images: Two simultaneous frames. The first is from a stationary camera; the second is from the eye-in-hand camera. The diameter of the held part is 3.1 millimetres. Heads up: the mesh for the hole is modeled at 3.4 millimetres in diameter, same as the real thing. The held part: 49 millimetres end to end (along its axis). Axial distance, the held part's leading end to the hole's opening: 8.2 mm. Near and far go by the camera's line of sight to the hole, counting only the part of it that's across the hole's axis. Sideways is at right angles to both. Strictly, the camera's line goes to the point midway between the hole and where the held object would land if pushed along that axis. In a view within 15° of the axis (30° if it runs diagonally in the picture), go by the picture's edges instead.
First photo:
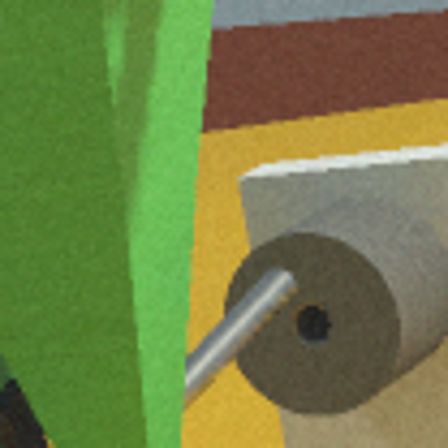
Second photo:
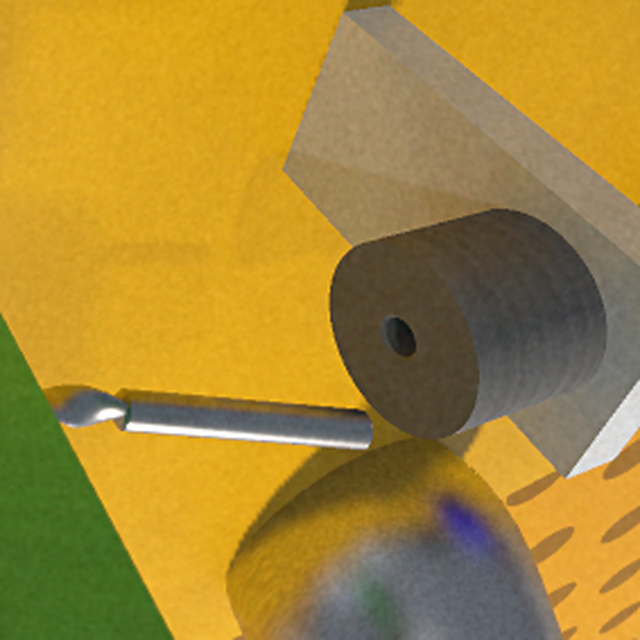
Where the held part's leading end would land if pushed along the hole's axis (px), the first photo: (316, 261)
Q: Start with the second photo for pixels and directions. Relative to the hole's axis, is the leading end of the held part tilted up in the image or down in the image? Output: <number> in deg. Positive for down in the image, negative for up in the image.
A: +18
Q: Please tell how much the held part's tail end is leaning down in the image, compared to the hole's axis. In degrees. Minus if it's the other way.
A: -18
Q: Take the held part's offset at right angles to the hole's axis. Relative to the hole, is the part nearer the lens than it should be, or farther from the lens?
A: Nearer
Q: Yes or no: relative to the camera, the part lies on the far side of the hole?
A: No
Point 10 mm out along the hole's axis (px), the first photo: (270, 352)
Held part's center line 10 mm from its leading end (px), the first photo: (228, 338)
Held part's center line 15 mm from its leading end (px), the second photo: (201, 416)
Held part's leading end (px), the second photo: (363, 429)
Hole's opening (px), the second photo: (397, 338)
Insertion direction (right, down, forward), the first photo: [0.27, -0.21, 0.94]
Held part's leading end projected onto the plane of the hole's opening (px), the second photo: (438, 403)
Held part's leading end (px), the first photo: (282, 282)
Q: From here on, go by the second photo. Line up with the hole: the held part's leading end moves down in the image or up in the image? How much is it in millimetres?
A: 5.9 mm up
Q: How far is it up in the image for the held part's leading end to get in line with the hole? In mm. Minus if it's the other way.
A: +5.9
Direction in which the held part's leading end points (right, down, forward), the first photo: [0.37, -0.48, 0.80]
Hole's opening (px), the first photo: (311, 325)
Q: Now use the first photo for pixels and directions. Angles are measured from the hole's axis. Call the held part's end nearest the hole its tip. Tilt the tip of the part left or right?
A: Left
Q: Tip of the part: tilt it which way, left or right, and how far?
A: 7° to the left
